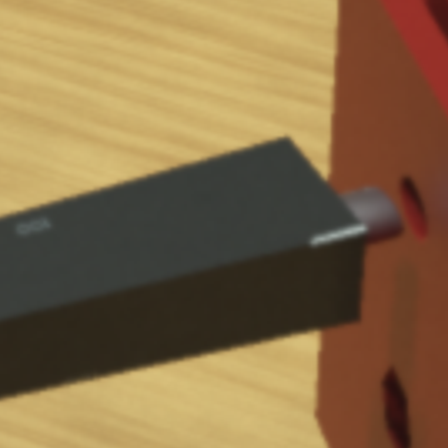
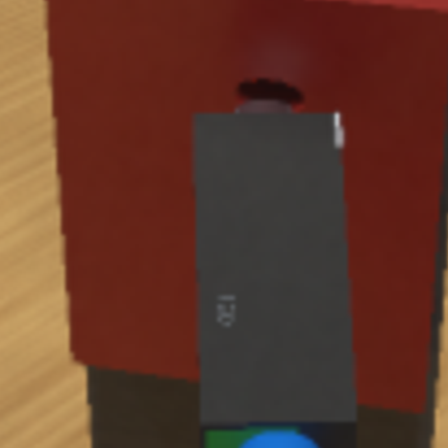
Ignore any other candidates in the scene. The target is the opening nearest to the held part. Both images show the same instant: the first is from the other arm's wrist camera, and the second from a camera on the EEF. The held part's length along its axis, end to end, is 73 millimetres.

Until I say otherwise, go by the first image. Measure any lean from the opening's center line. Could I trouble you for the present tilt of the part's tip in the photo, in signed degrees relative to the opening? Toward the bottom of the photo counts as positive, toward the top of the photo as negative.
-6°
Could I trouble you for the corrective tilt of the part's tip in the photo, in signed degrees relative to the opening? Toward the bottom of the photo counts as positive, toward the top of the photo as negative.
+6°
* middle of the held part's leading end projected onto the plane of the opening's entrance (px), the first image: (412, 208)
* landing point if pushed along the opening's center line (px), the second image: (267, 97)
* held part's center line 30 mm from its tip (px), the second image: (273, 330)
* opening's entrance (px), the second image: (269, 96)
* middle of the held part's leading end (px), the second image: (264, 111)
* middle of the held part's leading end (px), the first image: (387, 211)
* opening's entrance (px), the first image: (413, 207)
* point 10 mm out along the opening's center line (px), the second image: (254, 157)
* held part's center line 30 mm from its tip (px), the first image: (70, 290)
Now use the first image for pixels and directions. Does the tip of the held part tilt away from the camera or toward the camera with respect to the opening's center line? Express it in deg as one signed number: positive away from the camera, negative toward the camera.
9
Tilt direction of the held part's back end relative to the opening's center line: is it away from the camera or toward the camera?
toward
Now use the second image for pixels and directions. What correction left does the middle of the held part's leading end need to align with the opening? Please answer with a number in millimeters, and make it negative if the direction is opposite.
-0.1
